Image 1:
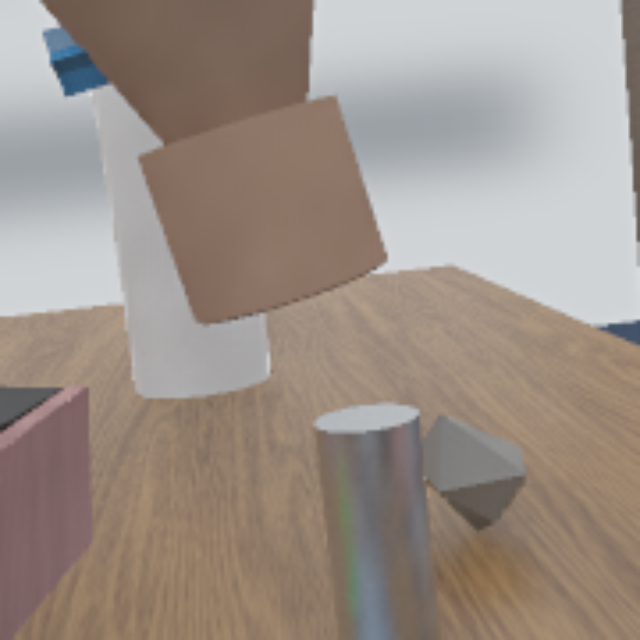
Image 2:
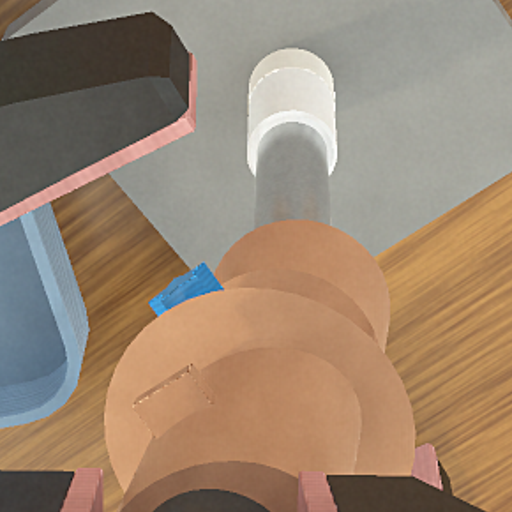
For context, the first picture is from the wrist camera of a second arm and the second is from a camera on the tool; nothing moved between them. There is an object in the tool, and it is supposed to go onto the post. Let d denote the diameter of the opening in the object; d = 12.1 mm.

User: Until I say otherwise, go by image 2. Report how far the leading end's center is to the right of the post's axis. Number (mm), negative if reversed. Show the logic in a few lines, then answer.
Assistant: Leading end at [299, 306], post at [293, 306]
Gap along the axis ≈ 13.8 mm
Pushed straight on, it lands at [298, 252]
Its miss has a component of 5.2 px right
Scale that way ≈ 7.73 px/mm
Offset = 5.2 / 7.73 = 0.7 mm
Answer: 0.7
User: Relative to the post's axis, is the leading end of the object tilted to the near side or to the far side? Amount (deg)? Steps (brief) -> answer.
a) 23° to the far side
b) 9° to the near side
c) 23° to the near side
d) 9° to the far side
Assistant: If it were straight, the object would be seen about 30° from end-on
It's seen about 21° from end-on
Its rear end leans 30 - 21 = 9° to the near side, so its leading end points to the far side
Answer: d
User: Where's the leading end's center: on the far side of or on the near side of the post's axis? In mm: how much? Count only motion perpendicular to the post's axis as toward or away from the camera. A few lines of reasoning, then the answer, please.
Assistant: Image 2: leading end at [299, 306], post at [293, 306]
Image 1: leading end at [293, 290], post at [366, 417]
Let g be the gap along the axis, d the offset away from image 2's camera, and s the offset to the right in image 2
s ≈ 0.7 mm
In image 2 it looks 0.0 mm out along the axis: 0.5 g + 0.87 d = 0.0
In image 1 it looks 14.5 mm out along the axis: 0.97 g - 0.12 d + 0.21 s = 14.5
Solving: g = 13.8 mm, d = -7.9 mm
Answer: Near side, 7.9 mm
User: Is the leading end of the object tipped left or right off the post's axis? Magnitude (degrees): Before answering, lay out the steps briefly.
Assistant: Leading end at [299, 306]
30 mm back along its center line: [266, 406]
If it were straight, that would be at [301, 452]
The difference has a component of 34.5 px left
At about 9.81 px/mm, that's 34.5 / 9.81 = 3.5 mm
Its rear end leans asin(3.5 / 30) = 7° that way, so its leading end points right
Answer: Right, 7°
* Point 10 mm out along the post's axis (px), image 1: [356, 325]
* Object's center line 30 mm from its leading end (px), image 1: [201, 19]
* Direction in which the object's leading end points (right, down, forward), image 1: [0.30, 0.94, 0.15]
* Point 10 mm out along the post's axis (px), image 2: [294, 346]
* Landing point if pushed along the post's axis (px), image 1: [306, 413]
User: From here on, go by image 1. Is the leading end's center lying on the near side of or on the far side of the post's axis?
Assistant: Far side
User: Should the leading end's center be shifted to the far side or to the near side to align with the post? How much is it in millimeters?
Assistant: Near side, 4.9 mm
